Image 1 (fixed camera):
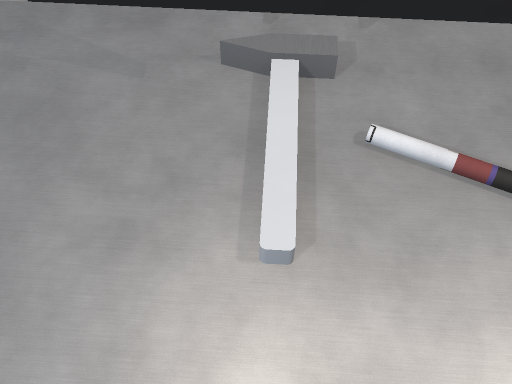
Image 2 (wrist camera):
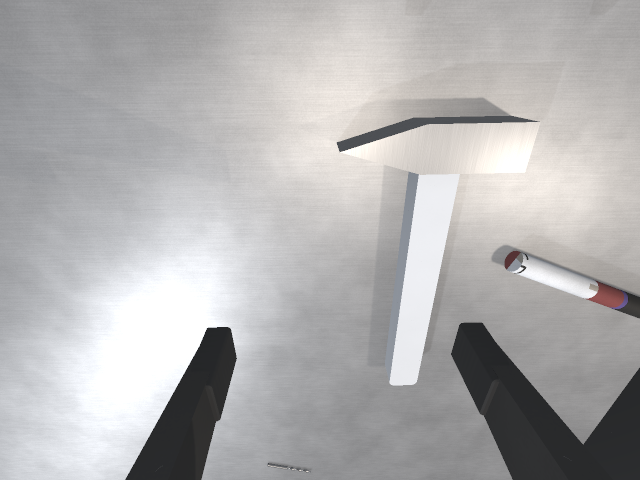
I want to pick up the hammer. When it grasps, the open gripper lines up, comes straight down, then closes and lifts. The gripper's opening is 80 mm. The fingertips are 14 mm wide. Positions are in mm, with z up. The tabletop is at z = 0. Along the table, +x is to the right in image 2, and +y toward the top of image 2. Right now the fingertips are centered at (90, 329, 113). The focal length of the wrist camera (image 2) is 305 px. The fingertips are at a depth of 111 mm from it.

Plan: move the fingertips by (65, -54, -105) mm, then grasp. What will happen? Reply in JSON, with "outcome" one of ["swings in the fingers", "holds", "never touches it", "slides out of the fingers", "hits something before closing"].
{"outcome": "swings in the fingers"}

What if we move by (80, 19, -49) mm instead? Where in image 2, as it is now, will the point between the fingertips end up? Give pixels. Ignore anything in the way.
(503, 230)

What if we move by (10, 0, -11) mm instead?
(368, 319)
